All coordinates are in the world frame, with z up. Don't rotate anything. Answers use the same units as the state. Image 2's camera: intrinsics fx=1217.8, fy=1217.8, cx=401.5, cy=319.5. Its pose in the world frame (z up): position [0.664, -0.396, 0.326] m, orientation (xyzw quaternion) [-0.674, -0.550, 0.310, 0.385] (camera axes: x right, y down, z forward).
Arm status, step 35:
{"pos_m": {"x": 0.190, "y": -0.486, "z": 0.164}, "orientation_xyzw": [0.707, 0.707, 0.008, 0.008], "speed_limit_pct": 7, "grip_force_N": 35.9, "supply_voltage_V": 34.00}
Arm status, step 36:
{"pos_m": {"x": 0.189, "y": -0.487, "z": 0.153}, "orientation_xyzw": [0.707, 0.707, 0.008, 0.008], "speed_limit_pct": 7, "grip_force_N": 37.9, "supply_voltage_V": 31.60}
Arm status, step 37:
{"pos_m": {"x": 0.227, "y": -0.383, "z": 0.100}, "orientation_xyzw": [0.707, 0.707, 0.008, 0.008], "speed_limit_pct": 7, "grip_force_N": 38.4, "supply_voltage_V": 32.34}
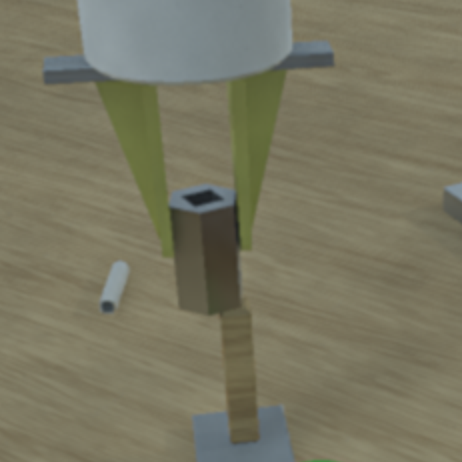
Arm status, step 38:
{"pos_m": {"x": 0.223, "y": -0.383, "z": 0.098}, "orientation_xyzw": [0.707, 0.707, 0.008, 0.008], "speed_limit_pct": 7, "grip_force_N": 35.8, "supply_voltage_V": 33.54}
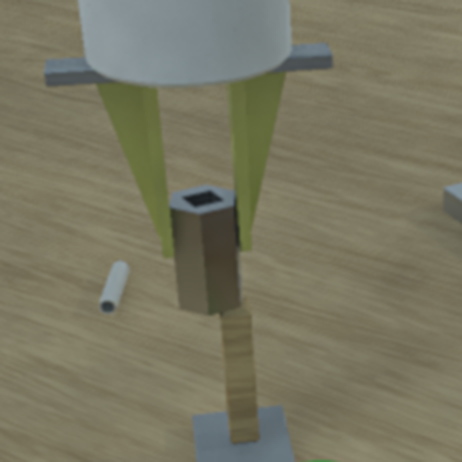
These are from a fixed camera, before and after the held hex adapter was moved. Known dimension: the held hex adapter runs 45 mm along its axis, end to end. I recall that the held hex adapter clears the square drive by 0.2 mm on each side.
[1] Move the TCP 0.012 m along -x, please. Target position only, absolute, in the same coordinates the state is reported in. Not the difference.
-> {"x": 0.211, "y": -0.383, "z": 0.098}
